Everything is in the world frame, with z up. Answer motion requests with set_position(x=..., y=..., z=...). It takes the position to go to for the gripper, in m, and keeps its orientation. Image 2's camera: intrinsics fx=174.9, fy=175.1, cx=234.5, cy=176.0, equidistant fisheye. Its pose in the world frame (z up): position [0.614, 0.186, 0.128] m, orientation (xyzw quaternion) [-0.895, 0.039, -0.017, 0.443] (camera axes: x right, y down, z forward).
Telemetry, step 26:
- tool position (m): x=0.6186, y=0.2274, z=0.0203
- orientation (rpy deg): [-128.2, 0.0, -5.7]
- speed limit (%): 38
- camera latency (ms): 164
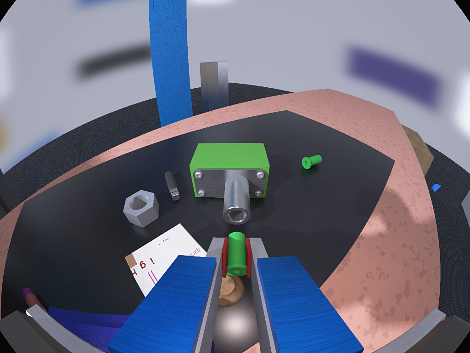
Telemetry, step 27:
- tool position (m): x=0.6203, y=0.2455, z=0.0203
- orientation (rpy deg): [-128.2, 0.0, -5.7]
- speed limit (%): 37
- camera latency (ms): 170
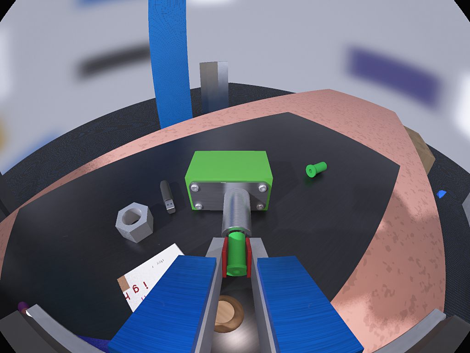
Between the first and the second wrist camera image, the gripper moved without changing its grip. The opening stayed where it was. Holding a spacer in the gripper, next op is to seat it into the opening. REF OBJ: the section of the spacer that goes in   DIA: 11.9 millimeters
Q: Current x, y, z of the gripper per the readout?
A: x=0.6203, y=0.2455, z=0.0203
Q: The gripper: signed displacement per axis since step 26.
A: x=0.0017, y=0.0181, z=0.0000
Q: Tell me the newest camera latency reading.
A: 170 ms
